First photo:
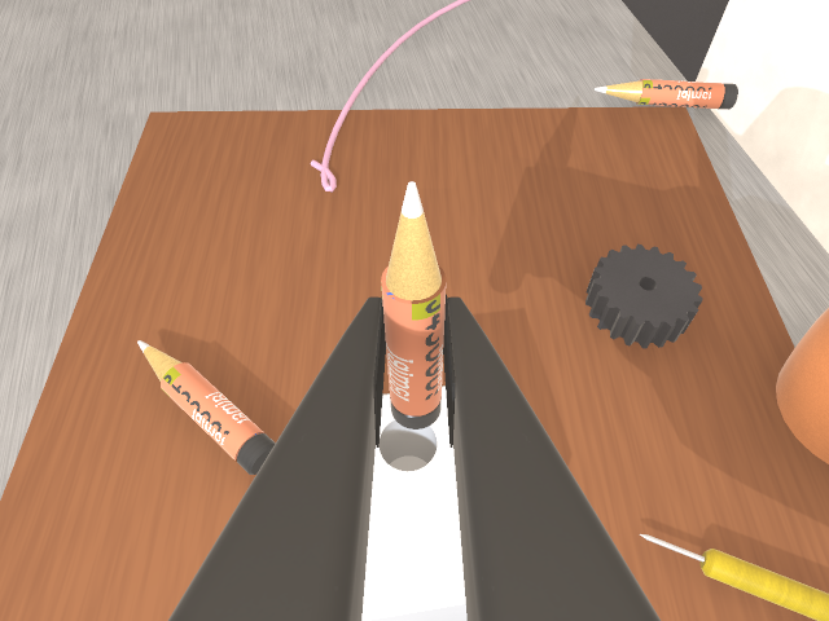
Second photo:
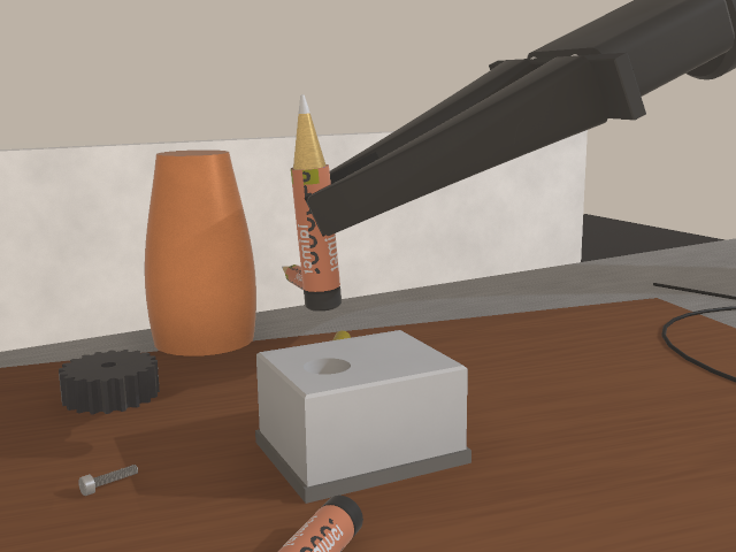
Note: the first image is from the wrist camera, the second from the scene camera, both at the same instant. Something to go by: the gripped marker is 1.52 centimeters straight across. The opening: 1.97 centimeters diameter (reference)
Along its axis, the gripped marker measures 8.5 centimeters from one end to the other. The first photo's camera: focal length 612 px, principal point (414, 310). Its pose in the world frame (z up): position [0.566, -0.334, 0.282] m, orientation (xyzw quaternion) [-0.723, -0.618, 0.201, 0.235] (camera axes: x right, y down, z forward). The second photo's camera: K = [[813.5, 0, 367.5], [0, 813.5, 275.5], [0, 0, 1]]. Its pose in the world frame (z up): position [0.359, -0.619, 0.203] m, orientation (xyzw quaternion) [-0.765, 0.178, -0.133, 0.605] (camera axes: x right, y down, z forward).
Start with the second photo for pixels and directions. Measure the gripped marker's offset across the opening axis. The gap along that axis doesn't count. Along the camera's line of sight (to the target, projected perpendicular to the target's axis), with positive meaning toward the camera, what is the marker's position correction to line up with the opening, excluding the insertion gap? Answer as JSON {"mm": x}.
{"mm": 2.5}
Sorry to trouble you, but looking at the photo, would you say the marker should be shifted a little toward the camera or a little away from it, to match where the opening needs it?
toward
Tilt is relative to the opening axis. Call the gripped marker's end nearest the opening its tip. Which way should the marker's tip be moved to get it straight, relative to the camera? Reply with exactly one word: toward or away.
toward
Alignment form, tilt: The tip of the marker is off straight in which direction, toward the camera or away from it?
The tip is off straight by 2° away from the camera.
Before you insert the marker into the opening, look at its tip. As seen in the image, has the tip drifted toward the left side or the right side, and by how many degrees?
The right side, 4 degrees
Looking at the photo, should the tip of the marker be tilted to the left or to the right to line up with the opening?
To the left.
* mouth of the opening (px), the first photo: (408, 443)
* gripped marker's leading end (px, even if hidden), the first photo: (416, 408)
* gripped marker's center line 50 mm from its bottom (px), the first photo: (414, 300)
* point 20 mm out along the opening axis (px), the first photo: (407, 416)
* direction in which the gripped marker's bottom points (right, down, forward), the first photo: [0.01, 0.65, 0.76]
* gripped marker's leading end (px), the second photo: (323, 306)
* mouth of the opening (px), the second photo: (327, 366)
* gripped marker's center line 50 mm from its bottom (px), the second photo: (311, 185)
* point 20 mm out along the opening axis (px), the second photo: (325, 319)
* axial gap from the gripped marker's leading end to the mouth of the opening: 25.2 mm
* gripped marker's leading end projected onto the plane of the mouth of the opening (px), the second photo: (325, 364)
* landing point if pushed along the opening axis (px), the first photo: (415, 443)
